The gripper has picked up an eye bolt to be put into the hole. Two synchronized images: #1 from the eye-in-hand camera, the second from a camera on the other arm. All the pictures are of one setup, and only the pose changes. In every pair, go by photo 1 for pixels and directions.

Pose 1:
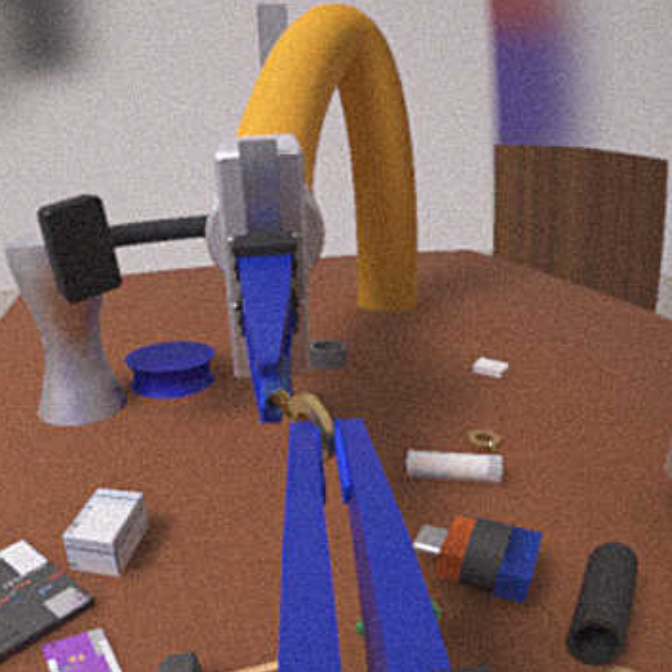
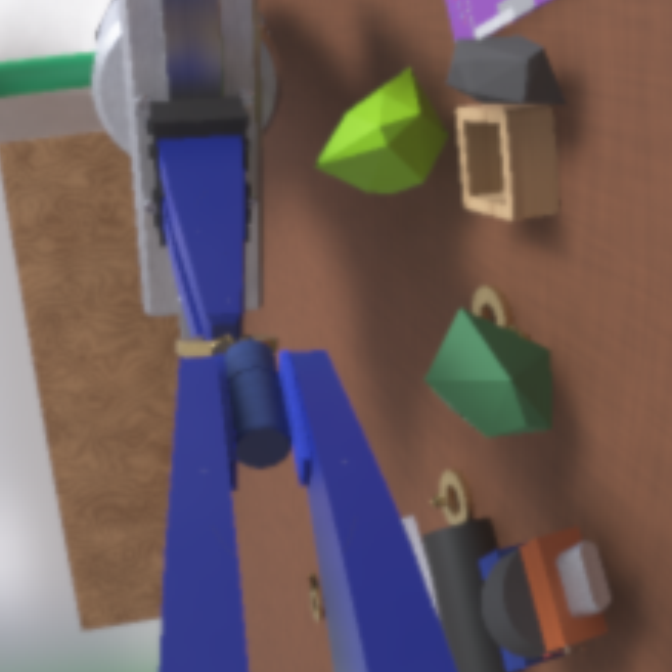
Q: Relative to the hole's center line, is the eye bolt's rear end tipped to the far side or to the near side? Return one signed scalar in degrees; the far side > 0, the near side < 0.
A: 6.3
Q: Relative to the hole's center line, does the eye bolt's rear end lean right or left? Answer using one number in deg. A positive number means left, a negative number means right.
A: -30.4
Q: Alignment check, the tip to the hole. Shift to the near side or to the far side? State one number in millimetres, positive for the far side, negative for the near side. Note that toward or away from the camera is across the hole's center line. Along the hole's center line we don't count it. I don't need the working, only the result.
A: 4.5
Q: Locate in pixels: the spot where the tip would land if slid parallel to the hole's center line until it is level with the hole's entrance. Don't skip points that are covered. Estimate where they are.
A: [278, 390]
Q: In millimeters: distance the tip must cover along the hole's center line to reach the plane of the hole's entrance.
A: 2.6 mm

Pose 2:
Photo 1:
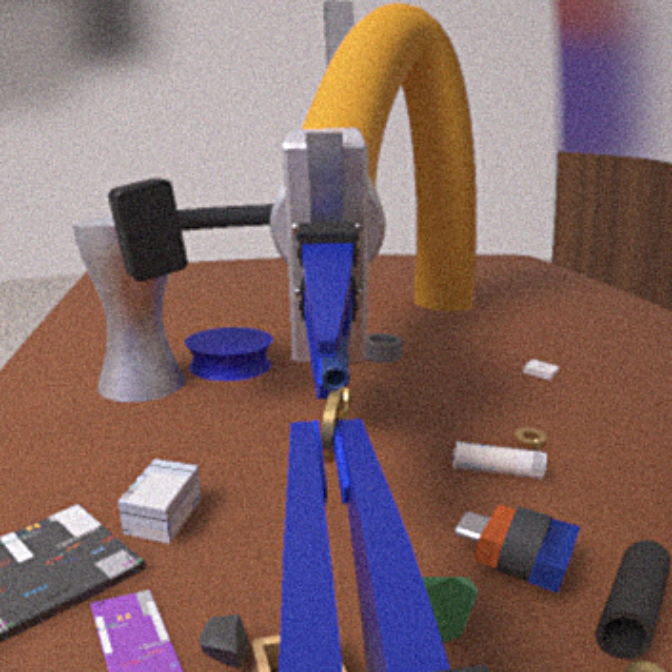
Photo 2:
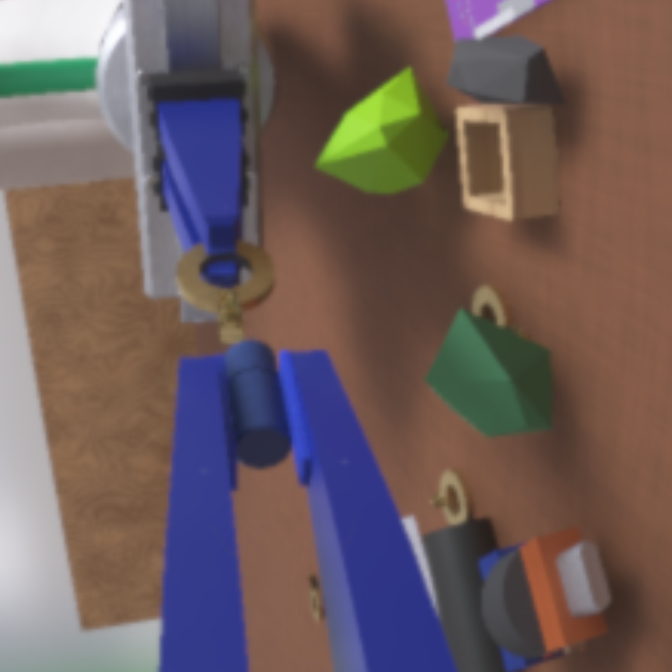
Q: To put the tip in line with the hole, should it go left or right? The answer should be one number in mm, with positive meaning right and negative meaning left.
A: -2.9
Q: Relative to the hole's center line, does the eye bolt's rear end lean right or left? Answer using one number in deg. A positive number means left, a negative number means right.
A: 11.0
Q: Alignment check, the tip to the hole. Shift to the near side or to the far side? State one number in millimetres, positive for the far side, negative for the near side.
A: 2.0
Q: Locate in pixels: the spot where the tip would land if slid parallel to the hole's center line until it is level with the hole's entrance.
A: [344, 373]
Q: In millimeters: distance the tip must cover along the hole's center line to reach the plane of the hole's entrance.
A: 12.0 mm

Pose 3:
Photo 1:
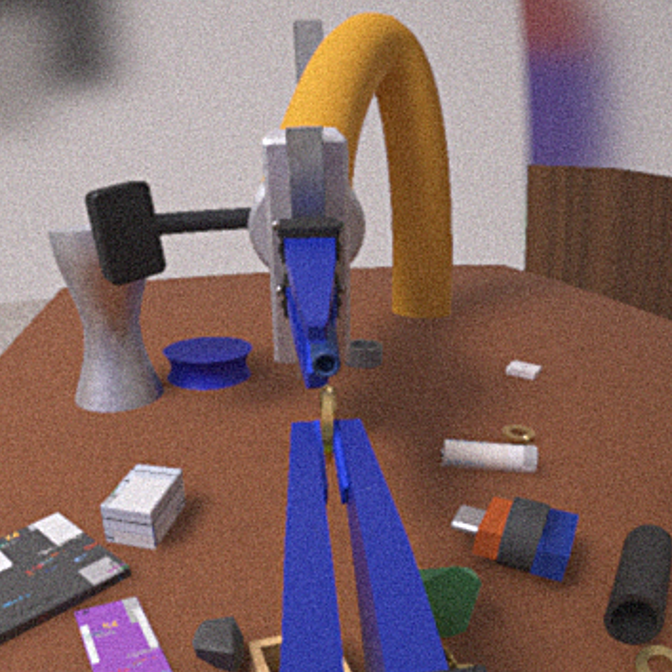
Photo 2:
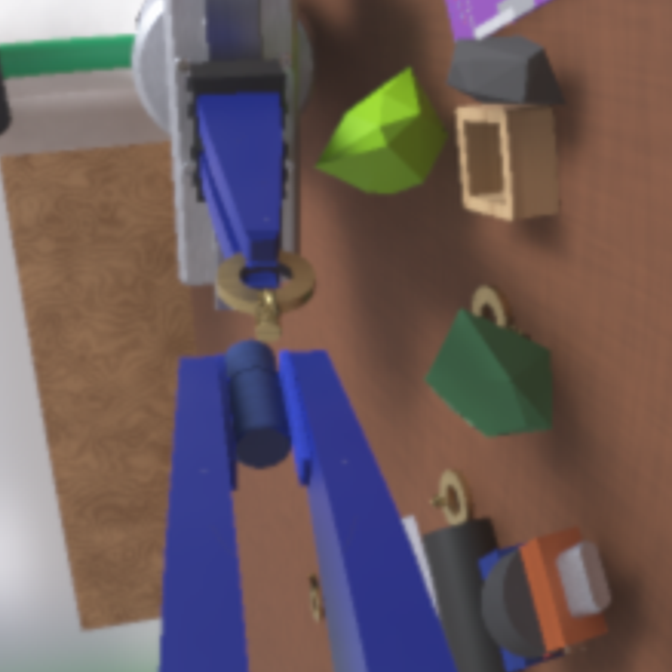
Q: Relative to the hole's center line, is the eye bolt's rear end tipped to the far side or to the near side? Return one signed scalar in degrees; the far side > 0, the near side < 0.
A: 4.3
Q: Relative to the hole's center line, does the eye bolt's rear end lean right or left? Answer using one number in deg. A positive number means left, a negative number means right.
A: 3.0
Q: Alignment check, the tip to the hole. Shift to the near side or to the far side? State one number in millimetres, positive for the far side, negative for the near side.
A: -4.5
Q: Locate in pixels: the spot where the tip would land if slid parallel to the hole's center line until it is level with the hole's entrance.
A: [326, 377]
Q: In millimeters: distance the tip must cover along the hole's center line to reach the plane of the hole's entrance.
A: 8.6 mm

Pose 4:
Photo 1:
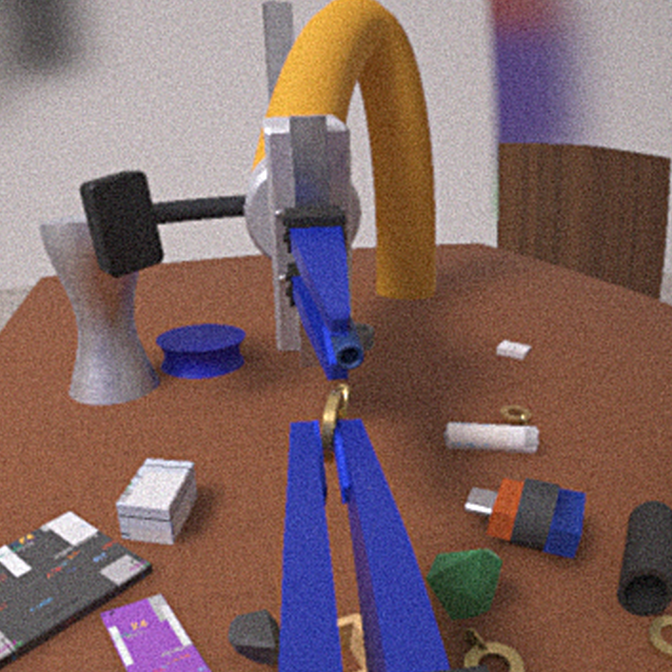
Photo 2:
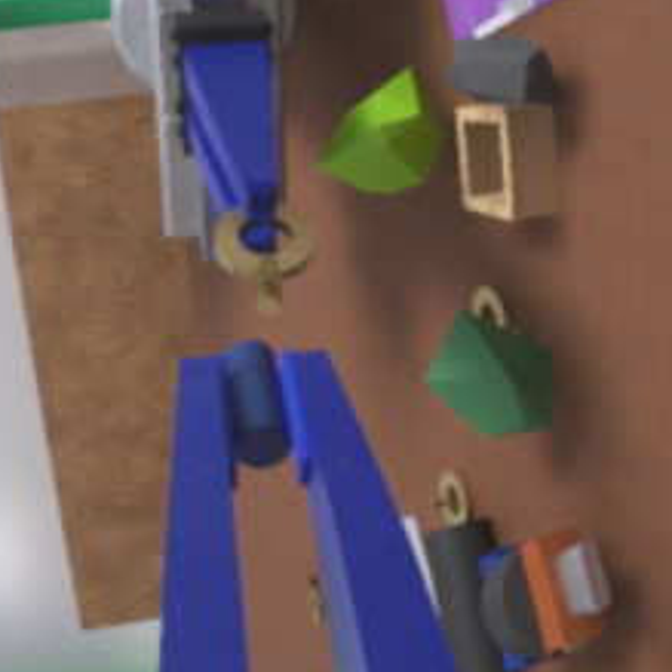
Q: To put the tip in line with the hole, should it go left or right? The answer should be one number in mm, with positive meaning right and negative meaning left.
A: 4.3
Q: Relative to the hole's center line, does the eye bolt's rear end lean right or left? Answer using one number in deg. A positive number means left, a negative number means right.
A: 17.1
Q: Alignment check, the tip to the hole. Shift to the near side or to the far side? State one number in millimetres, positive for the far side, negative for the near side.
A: -4.1
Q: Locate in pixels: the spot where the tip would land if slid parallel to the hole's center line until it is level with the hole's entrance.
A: [339, 371]
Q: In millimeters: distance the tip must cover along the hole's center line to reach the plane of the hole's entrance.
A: 11.8 mm

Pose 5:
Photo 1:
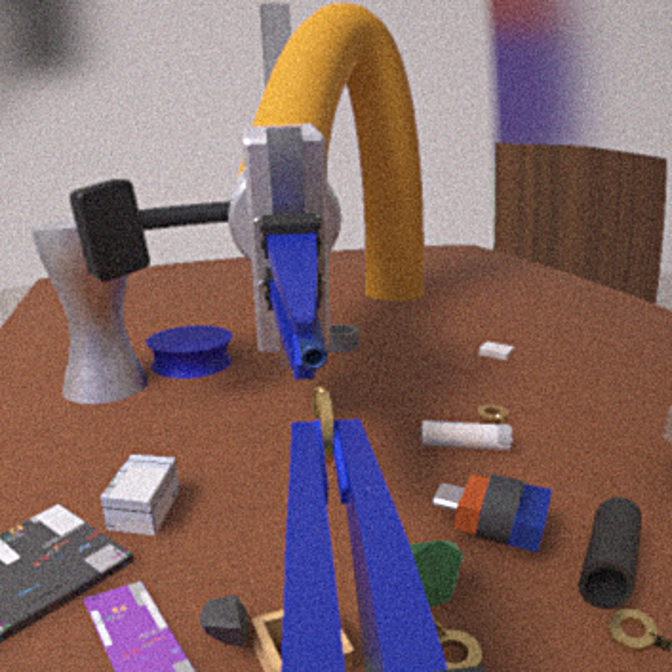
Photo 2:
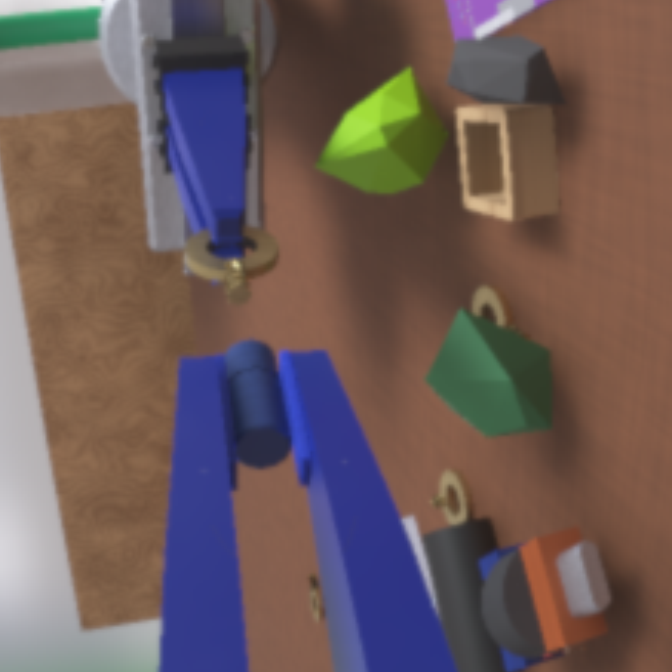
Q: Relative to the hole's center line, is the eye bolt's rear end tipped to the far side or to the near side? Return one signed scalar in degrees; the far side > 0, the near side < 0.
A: 0.0
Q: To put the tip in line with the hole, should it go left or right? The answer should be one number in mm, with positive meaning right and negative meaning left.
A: 0.0
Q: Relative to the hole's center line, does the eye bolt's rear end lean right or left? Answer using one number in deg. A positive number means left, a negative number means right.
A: 0.0
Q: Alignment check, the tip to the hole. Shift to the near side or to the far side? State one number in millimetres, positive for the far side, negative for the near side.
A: 0.0
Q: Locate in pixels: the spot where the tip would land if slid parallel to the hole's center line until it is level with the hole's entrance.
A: [314, 358]
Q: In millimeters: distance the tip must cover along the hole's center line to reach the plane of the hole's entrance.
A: 21.9 mm

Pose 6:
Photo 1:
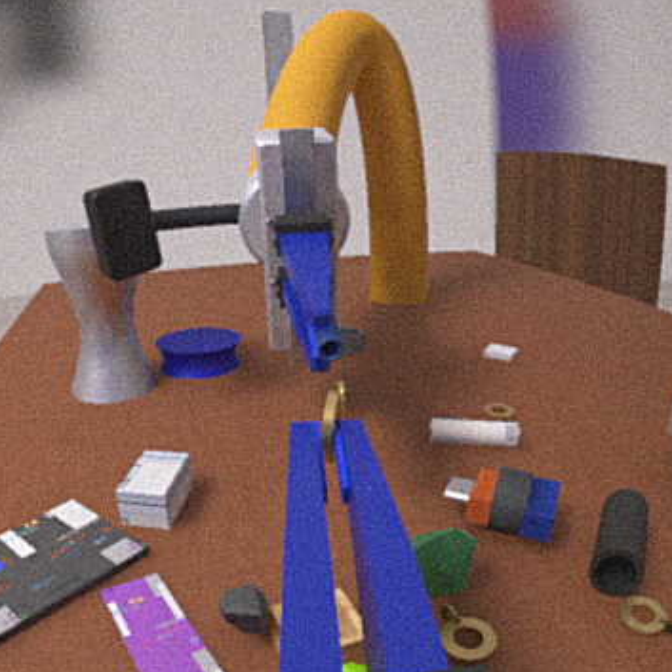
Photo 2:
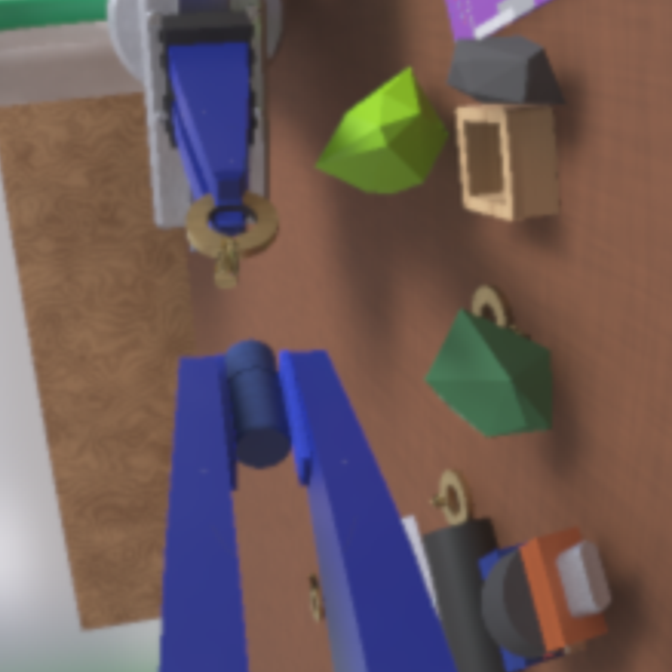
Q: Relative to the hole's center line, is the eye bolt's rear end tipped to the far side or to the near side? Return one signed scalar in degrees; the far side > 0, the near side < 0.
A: 6.4
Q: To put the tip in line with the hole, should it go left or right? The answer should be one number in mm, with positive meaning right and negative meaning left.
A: -0.5
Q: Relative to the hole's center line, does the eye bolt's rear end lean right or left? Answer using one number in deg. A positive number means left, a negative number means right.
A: 15.6
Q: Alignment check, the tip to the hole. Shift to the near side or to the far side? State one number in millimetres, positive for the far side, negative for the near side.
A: 2.1
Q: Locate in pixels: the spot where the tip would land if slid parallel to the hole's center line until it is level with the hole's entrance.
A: [330, 344]
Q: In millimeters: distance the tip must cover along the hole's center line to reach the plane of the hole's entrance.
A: 27.8 mm
